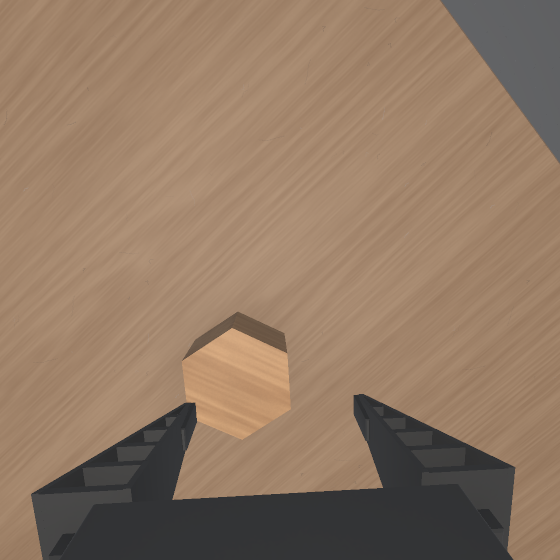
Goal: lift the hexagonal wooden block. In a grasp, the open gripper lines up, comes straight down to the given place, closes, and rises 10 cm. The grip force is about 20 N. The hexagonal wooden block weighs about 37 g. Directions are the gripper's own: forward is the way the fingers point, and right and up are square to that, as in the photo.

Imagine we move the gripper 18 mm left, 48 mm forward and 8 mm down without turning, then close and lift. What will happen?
It's held firmly, and lifts cleanly.
